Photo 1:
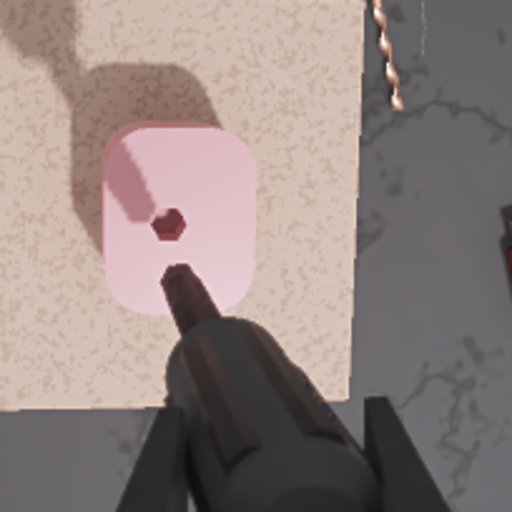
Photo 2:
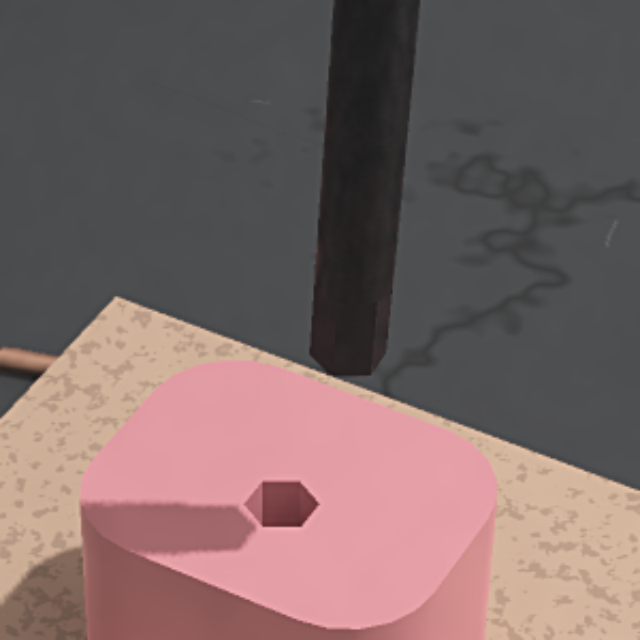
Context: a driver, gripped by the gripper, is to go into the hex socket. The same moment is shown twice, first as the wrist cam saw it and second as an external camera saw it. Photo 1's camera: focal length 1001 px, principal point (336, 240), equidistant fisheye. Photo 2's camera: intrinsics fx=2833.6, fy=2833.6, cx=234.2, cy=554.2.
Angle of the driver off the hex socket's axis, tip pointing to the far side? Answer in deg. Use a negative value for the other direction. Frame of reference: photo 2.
0
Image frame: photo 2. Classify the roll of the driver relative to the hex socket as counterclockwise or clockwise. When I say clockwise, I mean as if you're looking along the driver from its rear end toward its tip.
counterclockwise
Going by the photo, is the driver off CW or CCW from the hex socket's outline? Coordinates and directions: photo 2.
It's off 4° CCW.
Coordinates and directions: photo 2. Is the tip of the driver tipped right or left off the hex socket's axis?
left
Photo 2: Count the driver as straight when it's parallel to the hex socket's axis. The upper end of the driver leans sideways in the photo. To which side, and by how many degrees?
Right, 2°
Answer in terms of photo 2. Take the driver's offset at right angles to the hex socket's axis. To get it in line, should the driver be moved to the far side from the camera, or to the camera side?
To the far side from the camera, 3.7 mm.
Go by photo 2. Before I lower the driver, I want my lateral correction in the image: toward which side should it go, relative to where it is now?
The left.
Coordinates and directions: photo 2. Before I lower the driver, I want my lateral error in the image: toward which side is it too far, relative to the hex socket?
The right.
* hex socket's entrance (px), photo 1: (169, 224)
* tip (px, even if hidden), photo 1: (178, 280)
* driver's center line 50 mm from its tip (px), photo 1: (217, 358)
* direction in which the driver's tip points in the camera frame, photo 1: [-0.27, -0.20, 0.94]
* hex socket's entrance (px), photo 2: (281, 504)
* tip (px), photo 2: (347, 357)
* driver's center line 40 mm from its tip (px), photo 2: (375, 22)
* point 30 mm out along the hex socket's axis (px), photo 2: (285, 286)
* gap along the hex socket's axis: 24.1 mm
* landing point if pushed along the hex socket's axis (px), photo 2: (341, 529)
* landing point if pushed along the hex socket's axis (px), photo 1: (167, 257)
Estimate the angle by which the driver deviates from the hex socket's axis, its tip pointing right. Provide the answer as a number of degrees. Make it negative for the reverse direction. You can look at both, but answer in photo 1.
-1
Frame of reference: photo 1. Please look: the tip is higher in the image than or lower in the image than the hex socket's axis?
lower
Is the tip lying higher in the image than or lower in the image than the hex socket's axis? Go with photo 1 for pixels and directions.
lower
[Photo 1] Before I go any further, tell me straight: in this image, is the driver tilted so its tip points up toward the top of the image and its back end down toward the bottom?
Yes
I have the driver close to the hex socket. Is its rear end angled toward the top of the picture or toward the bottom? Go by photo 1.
Bottom
